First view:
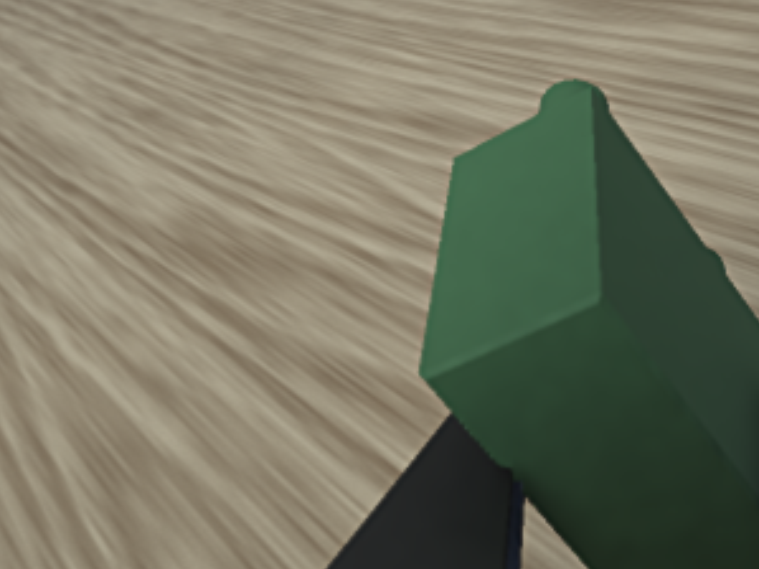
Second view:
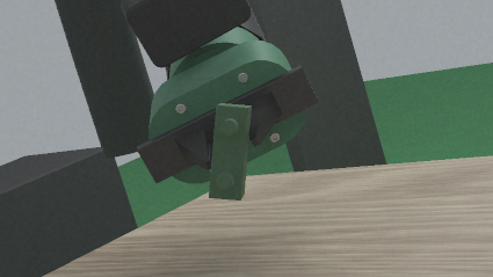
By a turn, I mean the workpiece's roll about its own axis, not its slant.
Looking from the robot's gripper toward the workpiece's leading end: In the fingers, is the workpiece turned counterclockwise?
Yes

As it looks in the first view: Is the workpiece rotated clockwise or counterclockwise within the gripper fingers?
Counterclockwise

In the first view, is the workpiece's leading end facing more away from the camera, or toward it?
Away
